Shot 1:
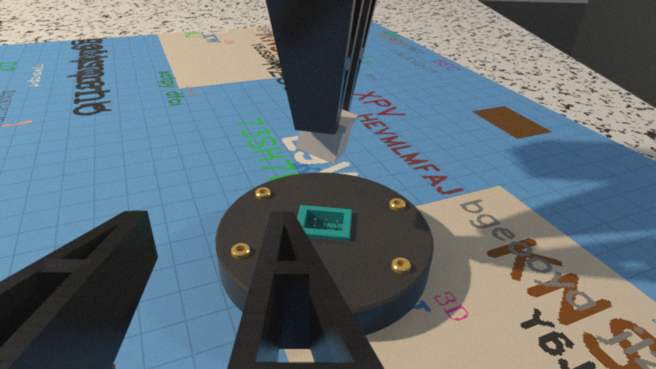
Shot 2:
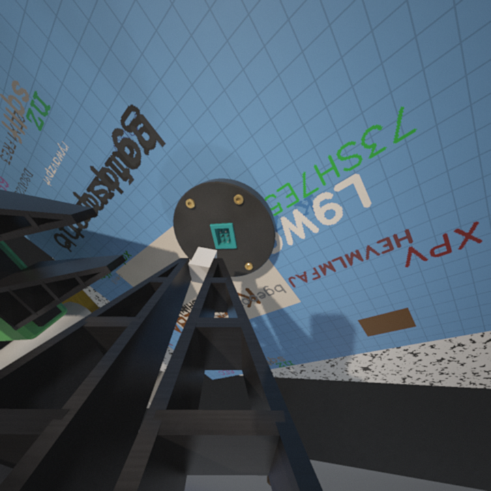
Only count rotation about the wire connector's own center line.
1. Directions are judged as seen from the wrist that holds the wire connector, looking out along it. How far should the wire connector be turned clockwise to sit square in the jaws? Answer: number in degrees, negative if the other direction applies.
-6
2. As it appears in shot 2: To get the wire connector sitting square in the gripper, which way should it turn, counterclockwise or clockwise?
counterclockwise
